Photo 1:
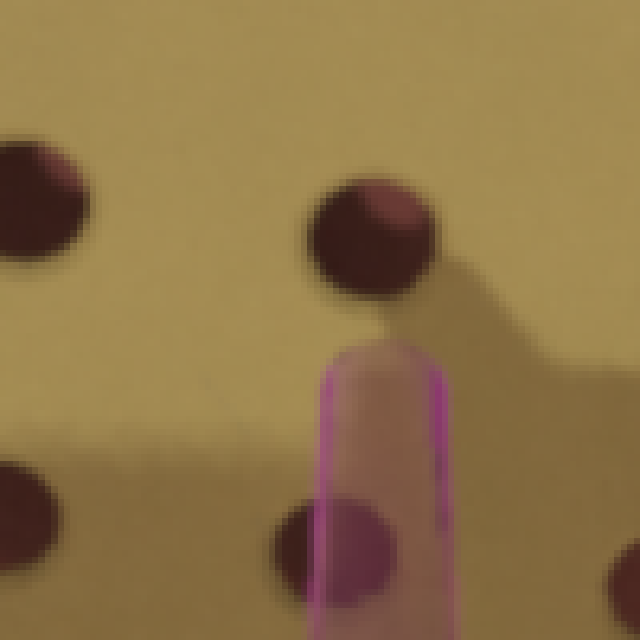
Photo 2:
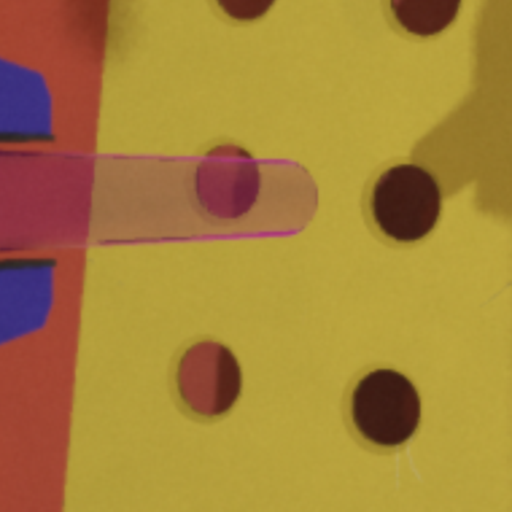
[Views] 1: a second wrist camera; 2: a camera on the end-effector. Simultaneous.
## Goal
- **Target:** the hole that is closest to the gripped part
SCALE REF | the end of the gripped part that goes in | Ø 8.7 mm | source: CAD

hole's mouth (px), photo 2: [402, 202]
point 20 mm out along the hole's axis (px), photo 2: [322, 204]
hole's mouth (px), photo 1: [373, 244]
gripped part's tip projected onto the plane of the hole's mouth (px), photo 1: [383, 244]
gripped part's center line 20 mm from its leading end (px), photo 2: [181, 199]
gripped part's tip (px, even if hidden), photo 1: [383, 391]
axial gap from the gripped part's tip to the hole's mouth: 0.0275 m
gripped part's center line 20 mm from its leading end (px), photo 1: [383, 521]
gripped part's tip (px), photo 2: [287, 198]
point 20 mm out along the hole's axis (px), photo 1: [372, 348]
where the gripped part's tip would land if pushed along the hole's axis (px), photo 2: [402, 196]

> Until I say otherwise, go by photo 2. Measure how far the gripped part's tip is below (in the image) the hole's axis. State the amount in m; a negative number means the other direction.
-0.0008

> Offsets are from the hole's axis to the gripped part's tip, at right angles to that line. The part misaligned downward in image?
No

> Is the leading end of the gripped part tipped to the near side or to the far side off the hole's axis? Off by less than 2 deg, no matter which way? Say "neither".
neither

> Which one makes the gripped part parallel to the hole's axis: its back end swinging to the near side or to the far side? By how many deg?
0 deg

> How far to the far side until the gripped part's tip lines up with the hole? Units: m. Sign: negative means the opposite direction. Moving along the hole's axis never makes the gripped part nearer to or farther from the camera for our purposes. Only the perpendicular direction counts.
0.0000
